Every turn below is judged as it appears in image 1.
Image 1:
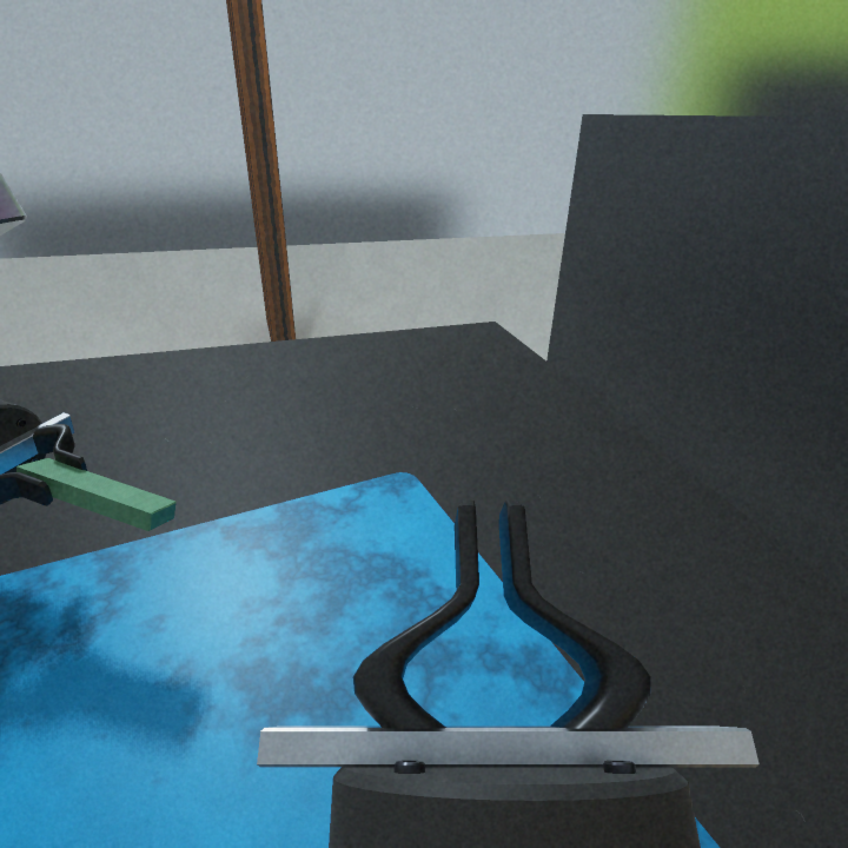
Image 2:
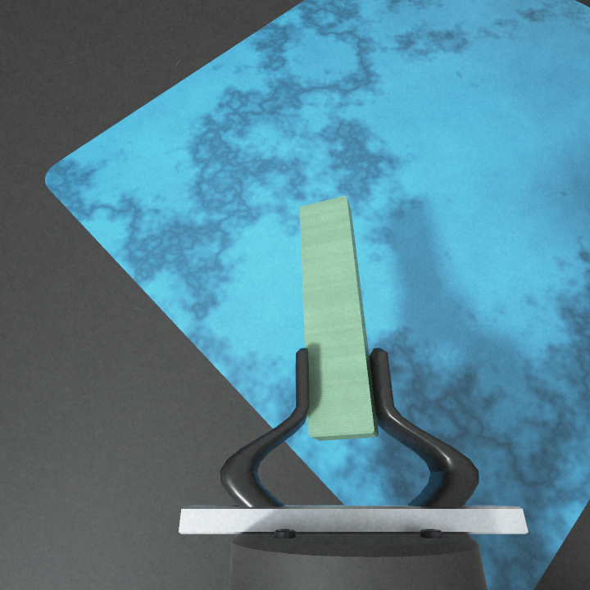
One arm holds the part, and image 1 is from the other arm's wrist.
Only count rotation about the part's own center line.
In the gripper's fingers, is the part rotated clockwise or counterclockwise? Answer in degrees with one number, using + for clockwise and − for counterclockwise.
19
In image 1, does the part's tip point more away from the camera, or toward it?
Toward
